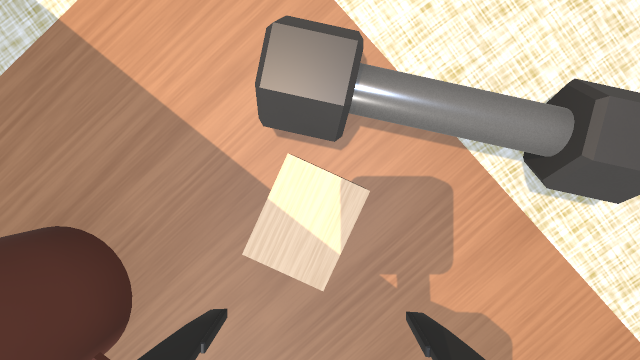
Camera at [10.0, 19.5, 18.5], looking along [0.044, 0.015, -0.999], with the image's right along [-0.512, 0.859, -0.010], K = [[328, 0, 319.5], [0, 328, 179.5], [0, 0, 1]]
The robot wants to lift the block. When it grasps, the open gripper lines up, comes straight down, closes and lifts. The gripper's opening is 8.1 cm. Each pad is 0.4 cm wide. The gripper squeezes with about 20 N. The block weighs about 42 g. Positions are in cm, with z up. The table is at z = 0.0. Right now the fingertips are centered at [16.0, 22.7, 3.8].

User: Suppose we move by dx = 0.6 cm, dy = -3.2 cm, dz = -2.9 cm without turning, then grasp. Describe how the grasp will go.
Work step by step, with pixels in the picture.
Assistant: Open fingertips: [187, 267] and [336, 269]
Their height above the table: 0.9 cm
Way in: clear.
The fingers overlap it by 2.3 cm from their tips.
They only catch its edge, so the first finger pushes it aside.
Answer: A finger catches its edge, and pushes it aside.
